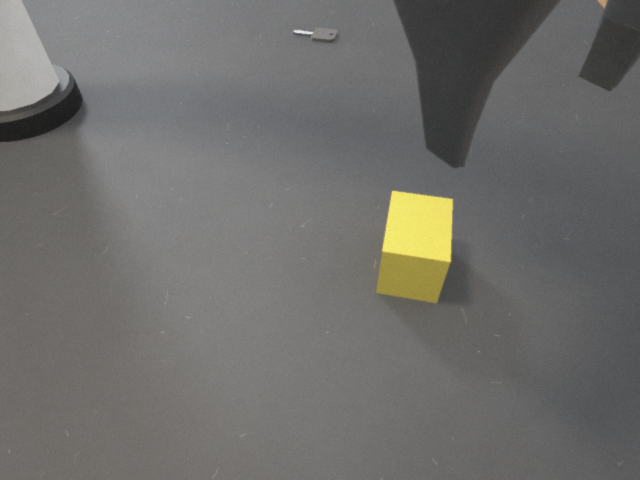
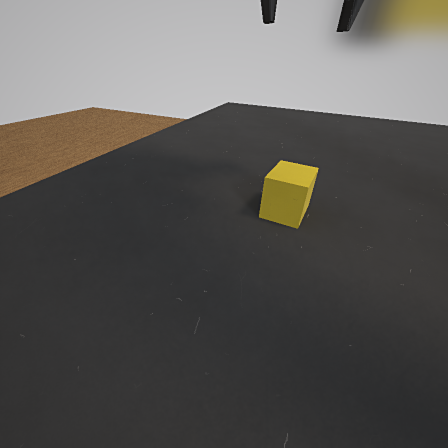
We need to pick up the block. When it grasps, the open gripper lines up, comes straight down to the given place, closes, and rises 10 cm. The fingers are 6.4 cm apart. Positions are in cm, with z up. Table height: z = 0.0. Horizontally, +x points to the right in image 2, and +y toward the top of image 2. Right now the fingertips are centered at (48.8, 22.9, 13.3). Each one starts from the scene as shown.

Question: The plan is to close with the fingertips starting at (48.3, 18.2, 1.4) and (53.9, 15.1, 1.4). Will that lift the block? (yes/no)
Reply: no

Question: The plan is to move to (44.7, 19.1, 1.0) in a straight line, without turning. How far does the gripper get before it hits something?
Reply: About 10.7 cm

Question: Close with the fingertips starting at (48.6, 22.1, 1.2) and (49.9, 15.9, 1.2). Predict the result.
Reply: A finger hits the block on the way in.

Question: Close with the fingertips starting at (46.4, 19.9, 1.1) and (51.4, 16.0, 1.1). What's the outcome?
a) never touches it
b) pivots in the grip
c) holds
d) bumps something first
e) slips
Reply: c

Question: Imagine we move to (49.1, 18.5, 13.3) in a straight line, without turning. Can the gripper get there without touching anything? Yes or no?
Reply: Yes

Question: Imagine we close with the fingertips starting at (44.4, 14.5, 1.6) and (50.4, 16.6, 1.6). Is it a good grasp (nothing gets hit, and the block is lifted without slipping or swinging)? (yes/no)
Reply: no

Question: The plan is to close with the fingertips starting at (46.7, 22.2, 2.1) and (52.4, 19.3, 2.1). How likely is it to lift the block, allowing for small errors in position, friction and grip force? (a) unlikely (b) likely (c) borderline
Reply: a

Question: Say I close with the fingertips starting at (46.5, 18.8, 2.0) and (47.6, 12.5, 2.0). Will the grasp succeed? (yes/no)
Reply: no

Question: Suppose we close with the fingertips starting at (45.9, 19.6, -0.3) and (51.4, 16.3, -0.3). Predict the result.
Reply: A finger hits the table on the way in.
